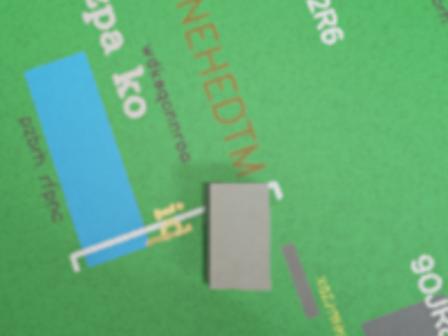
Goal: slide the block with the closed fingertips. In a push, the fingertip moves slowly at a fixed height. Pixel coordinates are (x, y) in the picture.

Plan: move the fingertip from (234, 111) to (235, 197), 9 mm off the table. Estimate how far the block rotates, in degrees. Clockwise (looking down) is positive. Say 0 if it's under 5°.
0
